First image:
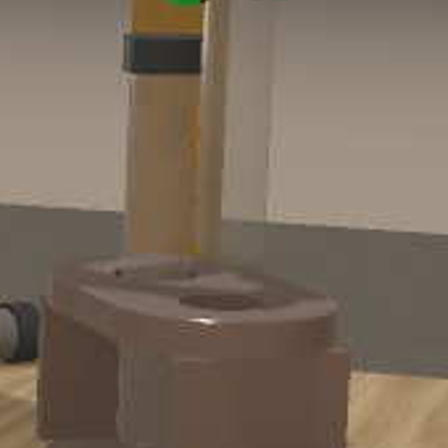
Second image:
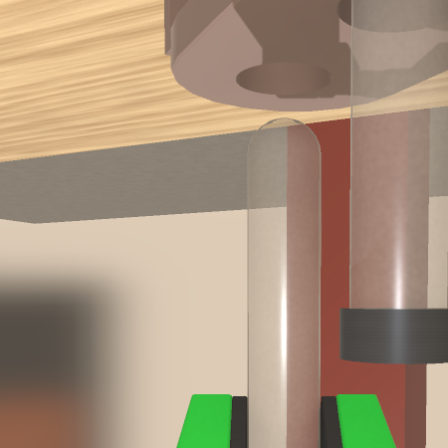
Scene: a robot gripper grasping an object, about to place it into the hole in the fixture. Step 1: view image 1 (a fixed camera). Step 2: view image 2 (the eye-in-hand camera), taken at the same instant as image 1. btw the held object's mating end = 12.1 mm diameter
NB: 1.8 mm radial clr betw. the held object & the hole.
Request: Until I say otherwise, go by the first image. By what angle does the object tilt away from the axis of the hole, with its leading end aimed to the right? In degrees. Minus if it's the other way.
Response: 0

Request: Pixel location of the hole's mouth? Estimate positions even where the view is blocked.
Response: x=223, y=302

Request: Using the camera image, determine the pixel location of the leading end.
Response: x=228, y=267

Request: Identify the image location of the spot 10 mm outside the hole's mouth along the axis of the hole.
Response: x=225, y=245

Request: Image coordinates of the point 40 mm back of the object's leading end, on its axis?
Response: x=238, y=32

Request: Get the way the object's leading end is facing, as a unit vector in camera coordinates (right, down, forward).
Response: [-0.03, 0.96, 0.26]

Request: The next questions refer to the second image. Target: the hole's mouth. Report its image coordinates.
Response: x=284, y=79

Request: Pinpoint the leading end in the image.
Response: x=284, y=119

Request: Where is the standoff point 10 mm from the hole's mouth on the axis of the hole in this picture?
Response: x=283, y=142

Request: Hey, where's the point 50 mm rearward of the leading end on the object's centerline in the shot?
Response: x=283, y=424

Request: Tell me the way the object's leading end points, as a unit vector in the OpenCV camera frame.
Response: [0.00, -1.00, -0.05]

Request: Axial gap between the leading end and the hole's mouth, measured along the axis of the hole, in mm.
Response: 6 mm

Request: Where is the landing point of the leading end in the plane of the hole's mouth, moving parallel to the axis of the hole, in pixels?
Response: x=284, y=81

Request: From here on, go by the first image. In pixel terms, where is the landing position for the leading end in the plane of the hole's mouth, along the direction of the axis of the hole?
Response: x=226, y=303

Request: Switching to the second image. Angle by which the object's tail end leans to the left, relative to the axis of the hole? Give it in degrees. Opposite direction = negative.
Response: 0
